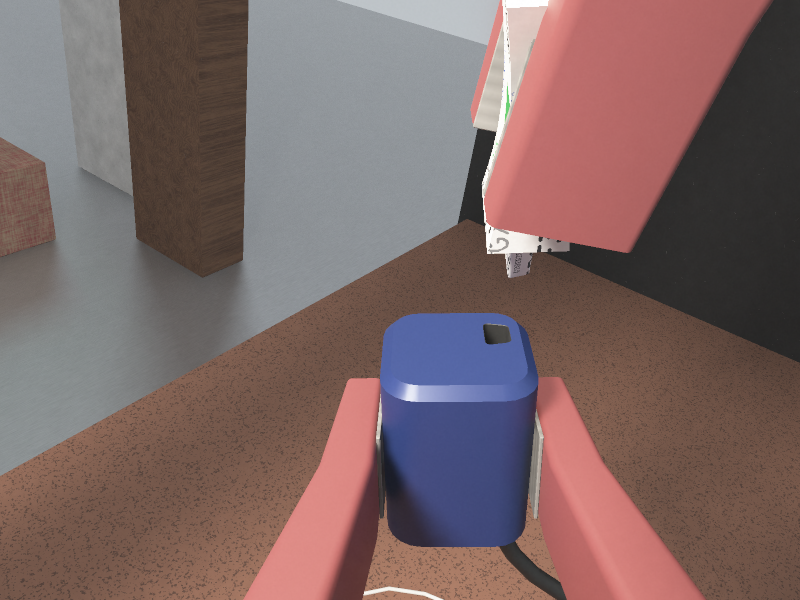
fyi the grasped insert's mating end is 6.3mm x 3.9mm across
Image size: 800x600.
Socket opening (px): (496, 333)
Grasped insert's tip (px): (517, 263)
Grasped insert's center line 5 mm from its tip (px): (519, 247)
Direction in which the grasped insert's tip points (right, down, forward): [0.06, 0.52, 0.85]
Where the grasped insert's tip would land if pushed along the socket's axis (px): (512, 333)
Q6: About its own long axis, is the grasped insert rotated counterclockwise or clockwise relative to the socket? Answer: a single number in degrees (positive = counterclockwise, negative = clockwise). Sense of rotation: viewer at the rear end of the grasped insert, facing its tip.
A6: 0
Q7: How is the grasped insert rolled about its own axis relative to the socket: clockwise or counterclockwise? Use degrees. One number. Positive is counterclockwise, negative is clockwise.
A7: 0
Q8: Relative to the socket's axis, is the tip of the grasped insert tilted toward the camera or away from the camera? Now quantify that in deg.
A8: Away, 29°
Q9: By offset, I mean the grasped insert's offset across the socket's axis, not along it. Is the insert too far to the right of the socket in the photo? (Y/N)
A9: Y
